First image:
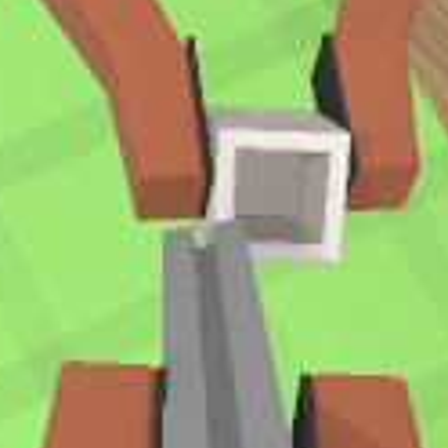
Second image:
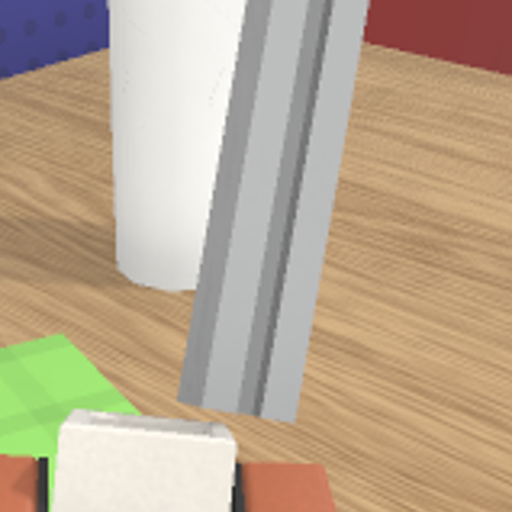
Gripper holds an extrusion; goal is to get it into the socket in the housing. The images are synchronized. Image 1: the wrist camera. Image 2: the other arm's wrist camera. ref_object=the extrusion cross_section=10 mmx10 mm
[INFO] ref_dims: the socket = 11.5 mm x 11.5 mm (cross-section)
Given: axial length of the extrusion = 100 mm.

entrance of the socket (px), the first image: (281, 198)
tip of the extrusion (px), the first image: (209, 262)
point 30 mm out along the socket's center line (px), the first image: (324, 246)
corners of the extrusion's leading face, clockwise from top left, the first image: (162, 231), (241, 217), (255, 294), (177, 307)
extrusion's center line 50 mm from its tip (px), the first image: (225, 402)
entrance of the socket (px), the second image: (149, 423)
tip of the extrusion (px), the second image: (234, 412)
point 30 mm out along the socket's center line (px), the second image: (179, 118)
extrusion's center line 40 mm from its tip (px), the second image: (300, 34)
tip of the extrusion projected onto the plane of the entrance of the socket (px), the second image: (232, 424)
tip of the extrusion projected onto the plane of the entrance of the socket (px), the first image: (208, 260)
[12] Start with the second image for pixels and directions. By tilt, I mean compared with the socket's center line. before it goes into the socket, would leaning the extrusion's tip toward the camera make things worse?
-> yes
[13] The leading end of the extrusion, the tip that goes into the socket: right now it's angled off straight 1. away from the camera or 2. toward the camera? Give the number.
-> 2
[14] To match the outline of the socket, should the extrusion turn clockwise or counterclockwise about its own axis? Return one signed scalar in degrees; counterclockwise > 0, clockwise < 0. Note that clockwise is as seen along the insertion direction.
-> -13
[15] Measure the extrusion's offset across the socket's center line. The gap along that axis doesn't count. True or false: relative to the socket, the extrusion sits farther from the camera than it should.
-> True
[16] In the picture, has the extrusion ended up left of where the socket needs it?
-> No
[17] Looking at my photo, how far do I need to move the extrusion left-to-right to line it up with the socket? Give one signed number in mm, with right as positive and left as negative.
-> -8.5 mm
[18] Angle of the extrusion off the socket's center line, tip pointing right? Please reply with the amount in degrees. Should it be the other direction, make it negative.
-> -4
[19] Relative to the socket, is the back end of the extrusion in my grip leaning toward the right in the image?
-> Yes
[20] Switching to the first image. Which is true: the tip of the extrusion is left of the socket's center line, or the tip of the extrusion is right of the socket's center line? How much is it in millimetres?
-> left, 9.2 mm
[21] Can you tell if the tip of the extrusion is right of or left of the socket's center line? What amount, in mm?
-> left, 9.2 mm
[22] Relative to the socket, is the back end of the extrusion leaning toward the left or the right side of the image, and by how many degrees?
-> Toward the left side, 4 degrees
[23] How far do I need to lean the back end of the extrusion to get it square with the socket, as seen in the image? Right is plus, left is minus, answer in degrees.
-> 4°
